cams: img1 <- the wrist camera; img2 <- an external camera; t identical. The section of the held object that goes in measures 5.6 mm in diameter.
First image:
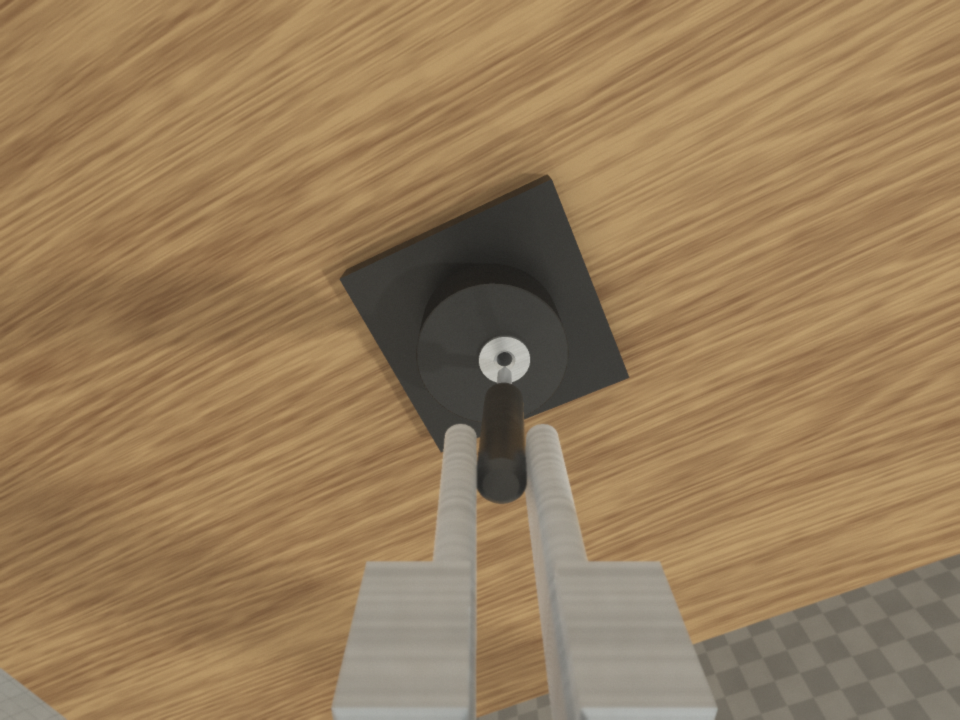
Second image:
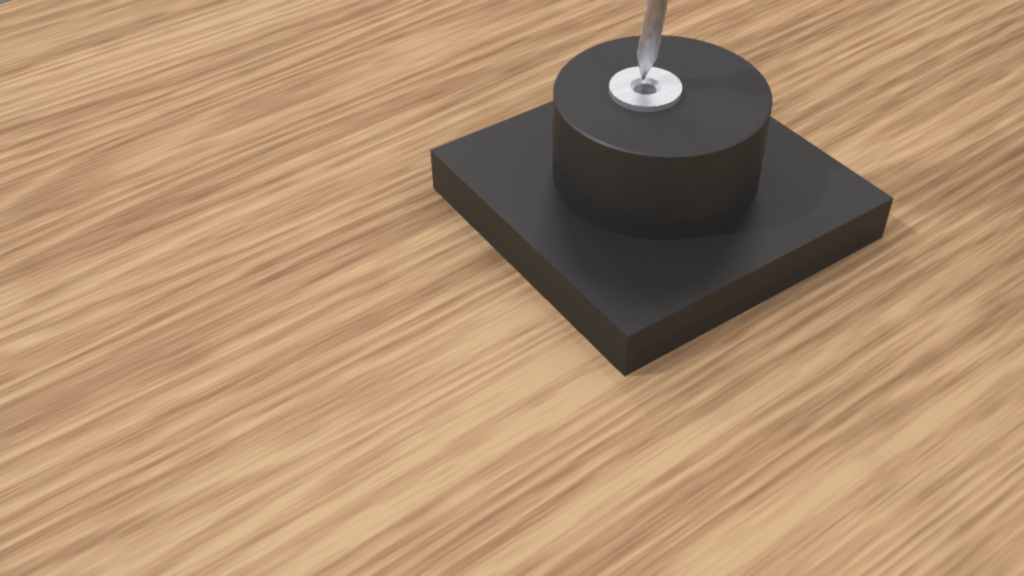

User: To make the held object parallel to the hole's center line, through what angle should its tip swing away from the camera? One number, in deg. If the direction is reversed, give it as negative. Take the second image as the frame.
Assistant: -5.2
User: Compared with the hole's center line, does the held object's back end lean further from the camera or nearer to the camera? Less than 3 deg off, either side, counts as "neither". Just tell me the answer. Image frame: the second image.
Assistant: Nearer
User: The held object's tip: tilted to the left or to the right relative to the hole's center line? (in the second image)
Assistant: Left
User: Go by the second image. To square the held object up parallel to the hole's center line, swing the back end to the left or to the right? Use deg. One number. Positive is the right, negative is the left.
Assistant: -5.3
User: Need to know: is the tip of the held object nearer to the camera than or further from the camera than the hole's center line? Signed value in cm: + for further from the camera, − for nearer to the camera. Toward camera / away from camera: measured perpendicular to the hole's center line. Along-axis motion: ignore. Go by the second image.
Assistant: 0.3
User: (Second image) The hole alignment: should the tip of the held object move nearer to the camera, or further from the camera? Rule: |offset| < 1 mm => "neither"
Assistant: Nearer
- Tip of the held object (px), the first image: x=504, y=367
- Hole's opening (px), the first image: x=504, y=360
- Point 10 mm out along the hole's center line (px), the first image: x=505, y=371
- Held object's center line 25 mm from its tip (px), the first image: x=504, y=390
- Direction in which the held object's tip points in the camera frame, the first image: [0.06, -0.32, 0.95]
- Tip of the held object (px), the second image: x=642, y=79
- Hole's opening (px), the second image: x=645, y=85
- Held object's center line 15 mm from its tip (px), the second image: x=650, y=35
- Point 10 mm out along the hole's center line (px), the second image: x=648, y=54
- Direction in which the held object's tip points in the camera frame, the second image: [-0.07, 0.65, 0.75]
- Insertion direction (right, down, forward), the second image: [0.01, 0.73, 0.69]
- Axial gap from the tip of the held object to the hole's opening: 0.0 cm
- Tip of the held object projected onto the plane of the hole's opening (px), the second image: x=642, y=80
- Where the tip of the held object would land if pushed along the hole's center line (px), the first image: x=504, y=367
